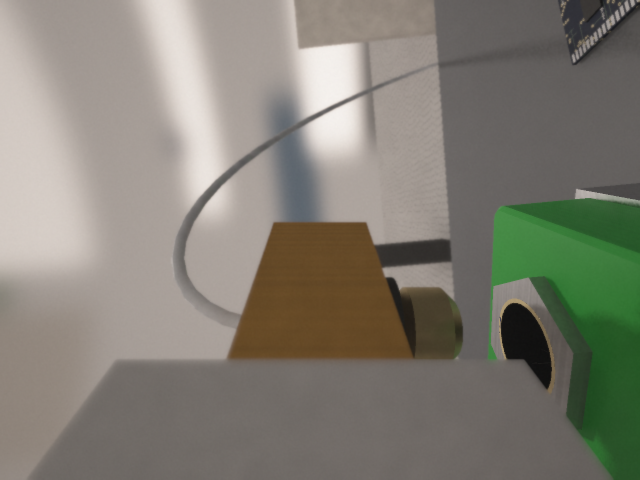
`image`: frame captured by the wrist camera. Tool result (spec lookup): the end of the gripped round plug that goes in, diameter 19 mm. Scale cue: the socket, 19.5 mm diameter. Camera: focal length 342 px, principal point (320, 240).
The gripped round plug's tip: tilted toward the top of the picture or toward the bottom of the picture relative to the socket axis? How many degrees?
down, 4 degrees

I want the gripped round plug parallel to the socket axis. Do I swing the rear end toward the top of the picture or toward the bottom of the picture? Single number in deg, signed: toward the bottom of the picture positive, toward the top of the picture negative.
+4

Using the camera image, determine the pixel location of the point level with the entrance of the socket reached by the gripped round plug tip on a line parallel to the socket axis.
(508, 322)

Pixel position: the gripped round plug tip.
(451, 326)

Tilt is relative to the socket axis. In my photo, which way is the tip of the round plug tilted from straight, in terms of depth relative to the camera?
Away from the camera

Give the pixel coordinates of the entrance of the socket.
(523, 347)

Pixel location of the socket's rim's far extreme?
(503, 347)

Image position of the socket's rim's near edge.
(548, 347)

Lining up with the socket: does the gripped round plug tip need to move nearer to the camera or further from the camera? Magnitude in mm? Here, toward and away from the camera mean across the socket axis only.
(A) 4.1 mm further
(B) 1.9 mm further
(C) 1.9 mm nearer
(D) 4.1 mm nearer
D

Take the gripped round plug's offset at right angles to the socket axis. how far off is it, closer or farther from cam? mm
farther, 4.1 mm

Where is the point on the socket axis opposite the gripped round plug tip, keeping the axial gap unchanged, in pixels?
(462, 352)

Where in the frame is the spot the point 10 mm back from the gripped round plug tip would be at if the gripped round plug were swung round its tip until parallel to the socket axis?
(409, 330)

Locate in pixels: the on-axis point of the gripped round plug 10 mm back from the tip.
(409, 326)
